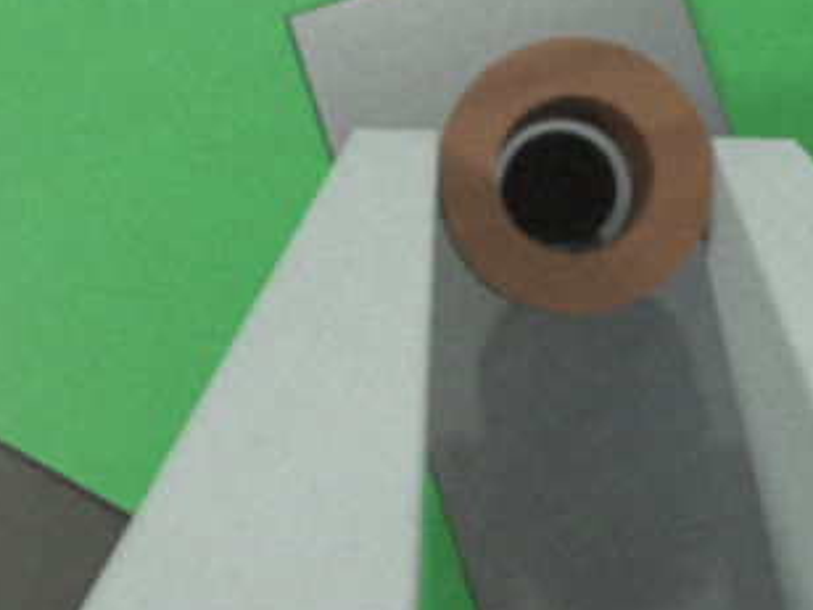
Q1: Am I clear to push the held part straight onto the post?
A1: Yes. It's lined up and straight, so push it straight on.
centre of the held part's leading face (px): (560, 190)
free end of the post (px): (559, 187)
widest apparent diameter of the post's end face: 116 px
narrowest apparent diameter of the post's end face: 115 px
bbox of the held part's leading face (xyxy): [438, 69, 682, 313]
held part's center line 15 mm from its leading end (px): (573, 176)
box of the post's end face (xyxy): [501, 129, 617, 245]
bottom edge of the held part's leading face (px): (561, 313)
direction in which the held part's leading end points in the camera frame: [0.02, 0.12, 0.99]
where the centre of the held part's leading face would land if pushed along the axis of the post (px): (560, 190)
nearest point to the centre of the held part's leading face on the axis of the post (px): (559, 187)
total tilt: 0 degrees
